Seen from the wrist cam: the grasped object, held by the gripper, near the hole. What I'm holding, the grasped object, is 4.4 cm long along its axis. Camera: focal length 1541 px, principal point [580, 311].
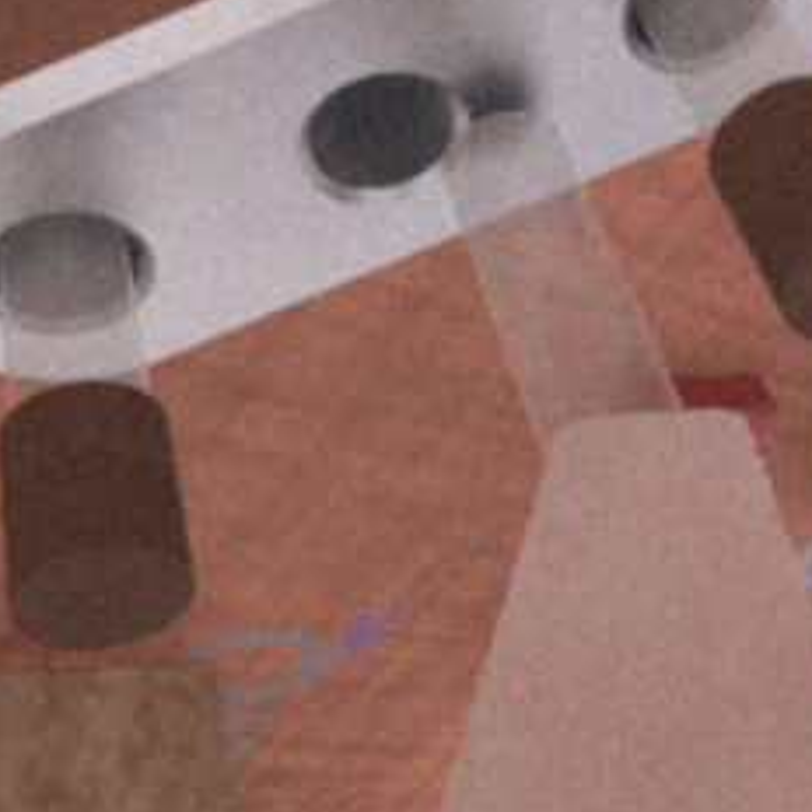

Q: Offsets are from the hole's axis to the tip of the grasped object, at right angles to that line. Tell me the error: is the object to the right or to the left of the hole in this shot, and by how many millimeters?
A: To the right, 6.7 millimeters
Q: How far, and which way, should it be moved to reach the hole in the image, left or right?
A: 6.7 mm left
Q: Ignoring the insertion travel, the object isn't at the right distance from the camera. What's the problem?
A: It's too far from the camera.
